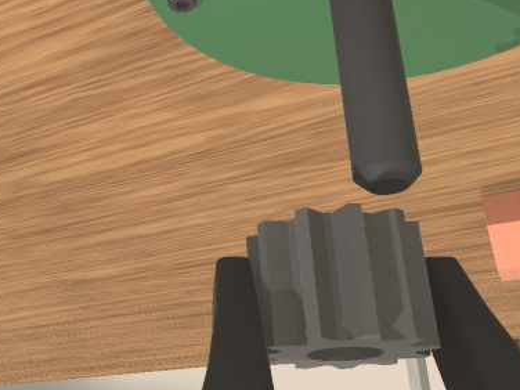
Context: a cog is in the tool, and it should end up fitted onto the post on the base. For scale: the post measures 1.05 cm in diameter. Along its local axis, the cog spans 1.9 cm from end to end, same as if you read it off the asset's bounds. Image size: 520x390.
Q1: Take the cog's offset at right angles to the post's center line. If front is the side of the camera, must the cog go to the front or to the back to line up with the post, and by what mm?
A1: To the front, 2 mm.
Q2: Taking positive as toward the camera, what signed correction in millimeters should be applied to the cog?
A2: +2 mm
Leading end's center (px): (330, 234)
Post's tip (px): (388, 187)
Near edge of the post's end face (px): (388, 178)
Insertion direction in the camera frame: [0.01, -0.91, 0.42]
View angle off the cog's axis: 71 deg
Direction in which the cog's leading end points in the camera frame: [0.00, -0.91, 0.42]
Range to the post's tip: 12.1 cm
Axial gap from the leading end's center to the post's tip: 0.6 cm
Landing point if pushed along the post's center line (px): (326, 199)
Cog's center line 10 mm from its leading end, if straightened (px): (337, 295)
